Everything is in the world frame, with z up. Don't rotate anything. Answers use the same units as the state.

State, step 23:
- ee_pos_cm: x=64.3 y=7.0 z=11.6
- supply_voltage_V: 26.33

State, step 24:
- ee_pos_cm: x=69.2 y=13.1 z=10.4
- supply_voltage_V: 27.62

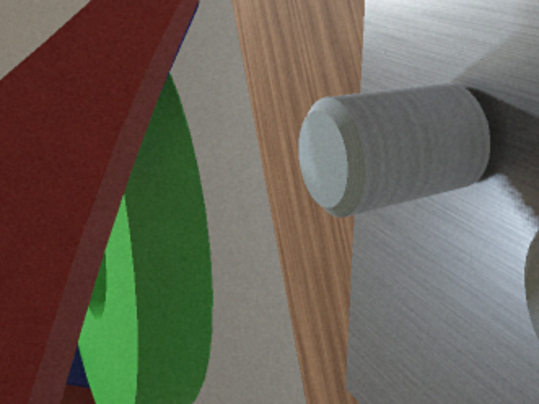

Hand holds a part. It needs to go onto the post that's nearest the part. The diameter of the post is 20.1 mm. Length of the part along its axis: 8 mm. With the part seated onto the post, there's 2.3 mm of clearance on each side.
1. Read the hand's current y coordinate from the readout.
13.1 cm
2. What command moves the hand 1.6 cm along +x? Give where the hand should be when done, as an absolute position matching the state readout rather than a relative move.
x=70.8 y=13.1 z=10.4
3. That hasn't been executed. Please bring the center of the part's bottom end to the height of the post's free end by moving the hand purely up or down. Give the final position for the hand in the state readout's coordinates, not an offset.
x=69.2 y=13.1 z=7.5
